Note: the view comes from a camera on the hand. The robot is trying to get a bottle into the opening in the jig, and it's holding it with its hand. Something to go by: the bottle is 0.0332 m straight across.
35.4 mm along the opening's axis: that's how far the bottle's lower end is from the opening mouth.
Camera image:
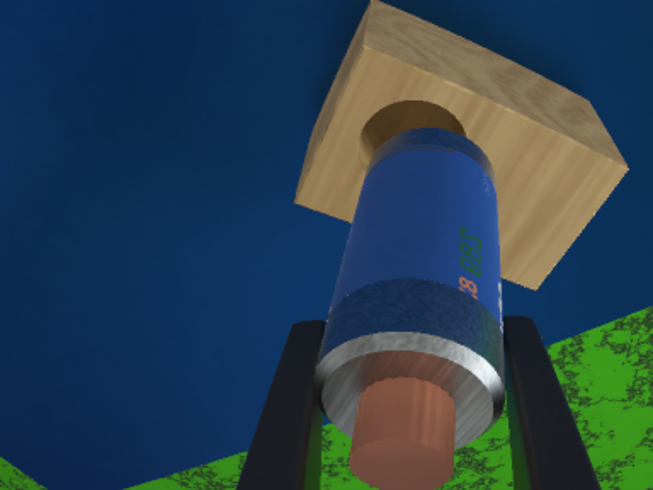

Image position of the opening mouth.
x=413, y=150
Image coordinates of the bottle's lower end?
x=430, y=181
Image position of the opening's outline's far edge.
x=415, y=195
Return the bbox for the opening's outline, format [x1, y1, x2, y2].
[357, 99, 467, 196]
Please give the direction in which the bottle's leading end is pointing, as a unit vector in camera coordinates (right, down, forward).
[0.06, -0.68, 0.73]
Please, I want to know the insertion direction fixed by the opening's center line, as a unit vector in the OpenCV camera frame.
[-0.03, -0.68, 0.73]
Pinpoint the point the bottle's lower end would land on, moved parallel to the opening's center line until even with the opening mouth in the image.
x=426, y=121
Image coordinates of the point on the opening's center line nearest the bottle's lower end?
x=414, y=213
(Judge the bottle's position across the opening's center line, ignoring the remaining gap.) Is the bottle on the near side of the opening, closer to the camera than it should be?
Yes
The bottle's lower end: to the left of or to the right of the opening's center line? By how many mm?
Right, 4.6 mm
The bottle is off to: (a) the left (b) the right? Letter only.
b
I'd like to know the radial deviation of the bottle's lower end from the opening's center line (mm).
10.8 mm
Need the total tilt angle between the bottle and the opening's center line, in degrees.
5°
